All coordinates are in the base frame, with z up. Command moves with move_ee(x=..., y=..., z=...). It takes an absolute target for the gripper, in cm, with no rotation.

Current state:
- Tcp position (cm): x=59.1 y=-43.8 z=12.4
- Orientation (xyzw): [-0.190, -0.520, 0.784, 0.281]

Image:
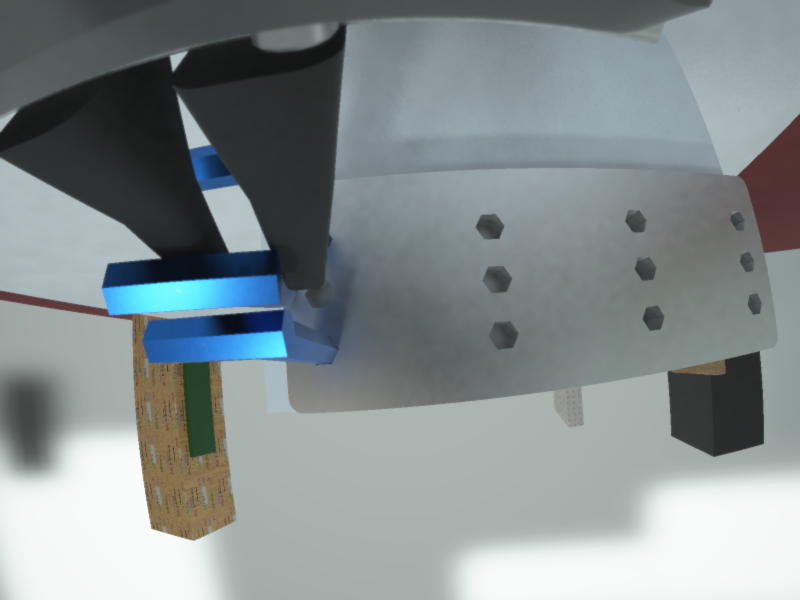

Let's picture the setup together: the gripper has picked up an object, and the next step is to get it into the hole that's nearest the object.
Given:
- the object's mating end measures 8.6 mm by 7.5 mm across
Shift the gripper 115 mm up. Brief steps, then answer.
Now at x=59.1 y=-43.8 z=12.4
Move by x=0.0 y=0.0 z=11.5
x: 59.1 + 0.0 = 59.1
y: -43.8 + 0.0 = -43.8
z: 12.4 + 11.5 = 23.9
Answer: move_ee(x=59.1, y=-43.8, z=23.9)
